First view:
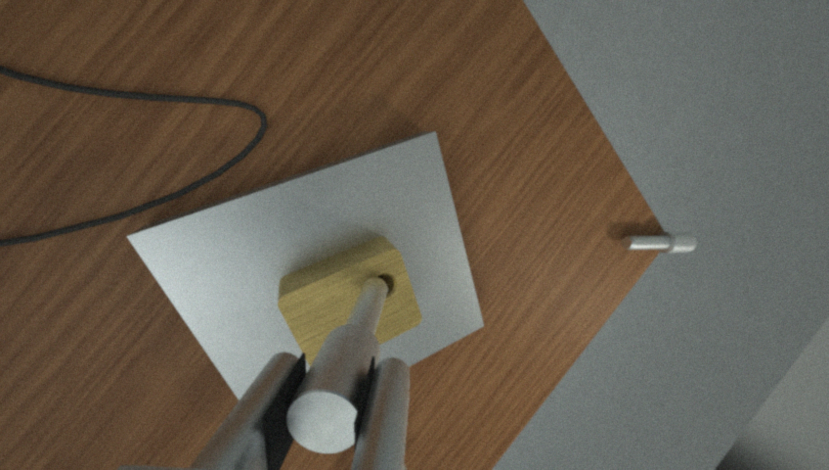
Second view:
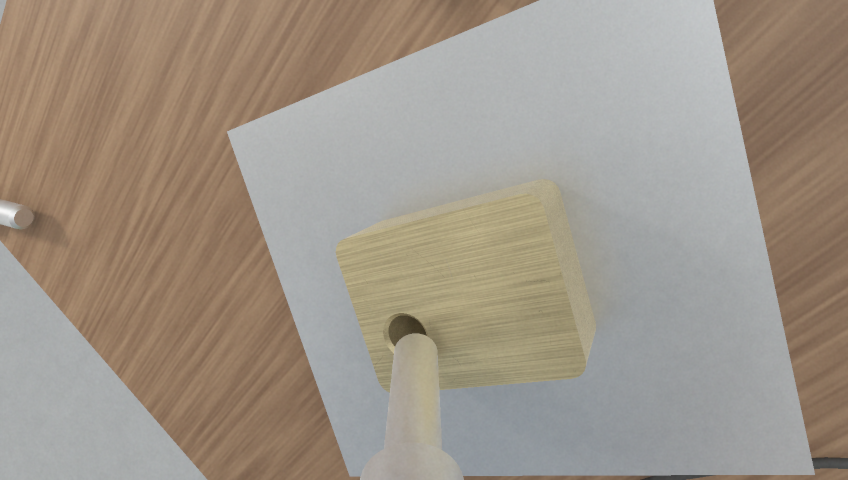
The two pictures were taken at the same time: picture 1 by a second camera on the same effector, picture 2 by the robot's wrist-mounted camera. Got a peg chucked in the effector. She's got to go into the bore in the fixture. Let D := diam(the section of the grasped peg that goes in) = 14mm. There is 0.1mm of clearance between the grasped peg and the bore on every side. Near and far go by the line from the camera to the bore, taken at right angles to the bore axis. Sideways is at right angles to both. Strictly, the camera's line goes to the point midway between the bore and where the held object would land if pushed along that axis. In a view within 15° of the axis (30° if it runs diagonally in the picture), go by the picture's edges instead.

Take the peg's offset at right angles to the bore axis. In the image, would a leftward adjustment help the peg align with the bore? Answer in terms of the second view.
Yes
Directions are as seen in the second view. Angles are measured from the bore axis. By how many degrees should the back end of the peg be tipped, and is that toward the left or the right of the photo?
19.0°, toward the left.
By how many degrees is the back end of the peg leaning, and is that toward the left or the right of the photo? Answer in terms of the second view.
19.0°, toward the right.
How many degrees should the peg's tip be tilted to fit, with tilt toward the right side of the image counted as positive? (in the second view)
19.0°
